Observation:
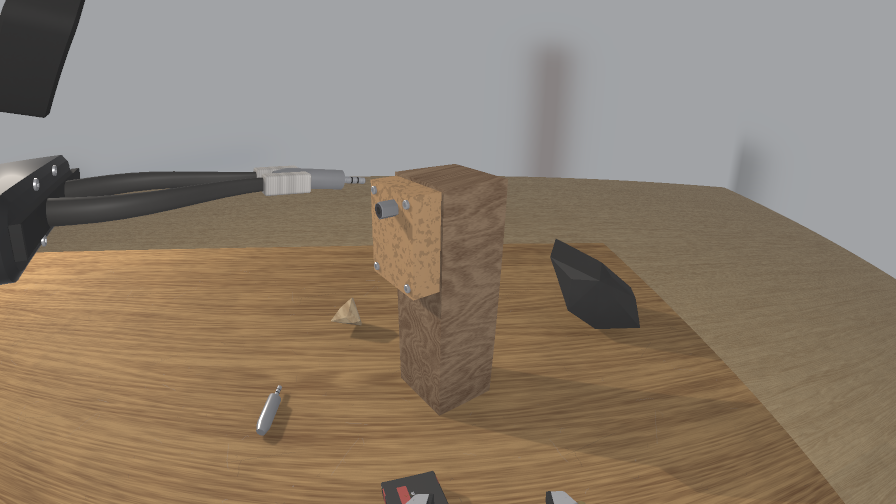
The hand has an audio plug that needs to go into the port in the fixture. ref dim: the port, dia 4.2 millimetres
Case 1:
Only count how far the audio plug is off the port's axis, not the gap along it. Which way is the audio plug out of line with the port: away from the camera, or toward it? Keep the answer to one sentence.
It is out of line toward the camera.

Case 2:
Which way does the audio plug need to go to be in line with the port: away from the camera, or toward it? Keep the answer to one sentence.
It needs to go away from the camera.

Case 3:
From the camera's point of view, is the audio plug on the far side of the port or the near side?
The near side

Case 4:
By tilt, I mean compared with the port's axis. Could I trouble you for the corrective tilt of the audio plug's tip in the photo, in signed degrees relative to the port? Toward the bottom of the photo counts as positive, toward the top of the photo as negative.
-10°

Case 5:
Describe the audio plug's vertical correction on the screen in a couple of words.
Move it down

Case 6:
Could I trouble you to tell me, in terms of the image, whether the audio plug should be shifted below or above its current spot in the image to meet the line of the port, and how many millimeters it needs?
Below, 17.7 mm
